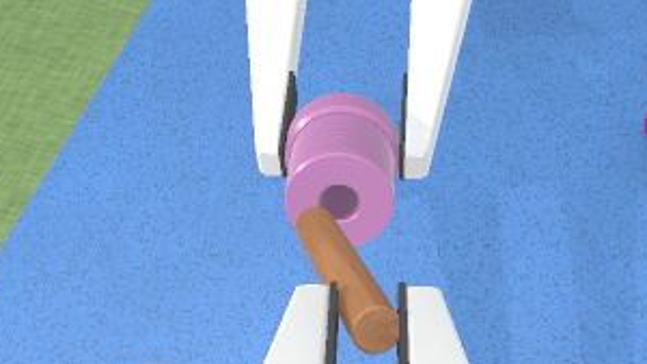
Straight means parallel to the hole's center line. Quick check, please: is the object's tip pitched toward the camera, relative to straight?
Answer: No
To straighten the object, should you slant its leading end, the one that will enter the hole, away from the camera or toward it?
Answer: toward
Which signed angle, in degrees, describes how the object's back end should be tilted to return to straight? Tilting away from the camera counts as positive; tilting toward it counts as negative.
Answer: +16°
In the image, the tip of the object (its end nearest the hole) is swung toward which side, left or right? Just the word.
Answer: left
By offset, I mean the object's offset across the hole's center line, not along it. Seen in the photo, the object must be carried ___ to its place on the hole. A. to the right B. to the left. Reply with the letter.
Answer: A
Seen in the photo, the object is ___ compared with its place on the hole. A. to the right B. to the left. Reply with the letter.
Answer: B
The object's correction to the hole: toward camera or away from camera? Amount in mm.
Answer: Toward camera, 0.8 mm.
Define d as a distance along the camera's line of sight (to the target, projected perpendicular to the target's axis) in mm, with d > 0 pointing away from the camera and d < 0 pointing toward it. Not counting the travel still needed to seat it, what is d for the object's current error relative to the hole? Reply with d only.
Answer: 0.8
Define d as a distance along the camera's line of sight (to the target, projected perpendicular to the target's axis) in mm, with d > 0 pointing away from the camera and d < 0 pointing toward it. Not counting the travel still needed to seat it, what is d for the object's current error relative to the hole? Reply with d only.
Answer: 0.8
